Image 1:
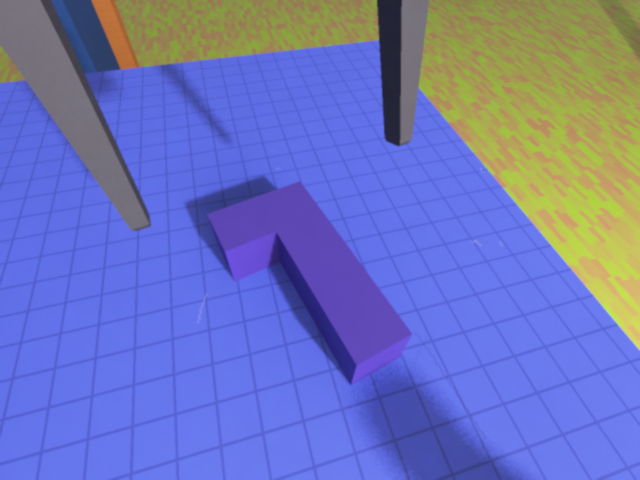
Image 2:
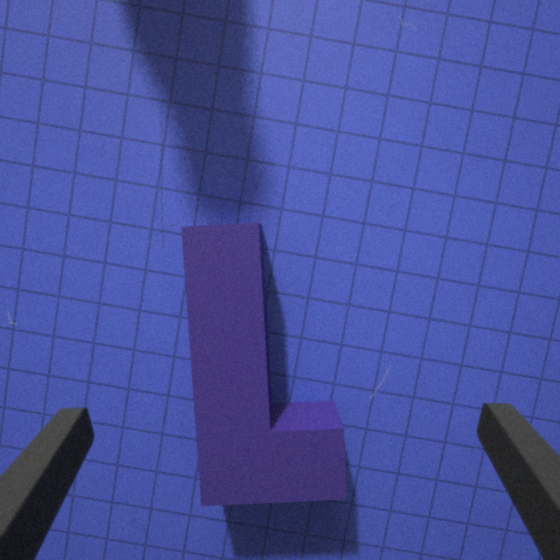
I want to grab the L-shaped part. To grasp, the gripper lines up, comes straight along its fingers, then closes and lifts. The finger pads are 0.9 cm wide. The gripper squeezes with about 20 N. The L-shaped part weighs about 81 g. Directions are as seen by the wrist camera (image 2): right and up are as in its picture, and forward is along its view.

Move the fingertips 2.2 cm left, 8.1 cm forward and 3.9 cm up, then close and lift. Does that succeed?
Yes
